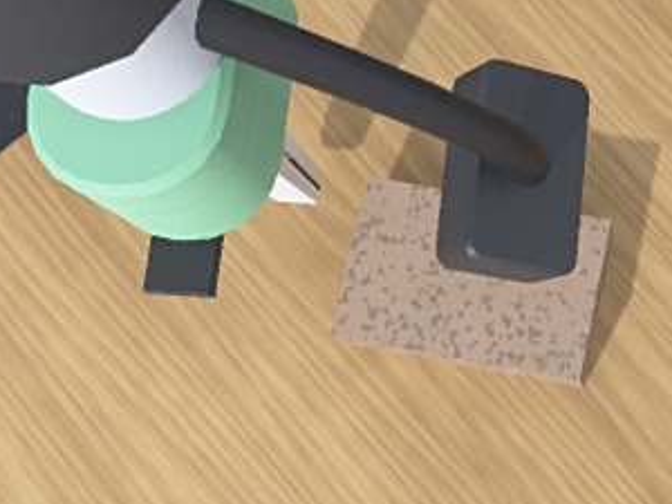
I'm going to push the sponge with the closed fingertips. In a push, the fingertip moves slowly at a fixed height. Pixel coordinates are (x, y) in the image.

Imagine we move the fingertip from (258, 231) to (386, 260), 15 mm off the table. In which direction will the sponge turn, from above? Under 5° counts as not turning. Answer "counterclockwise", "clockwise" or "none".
none
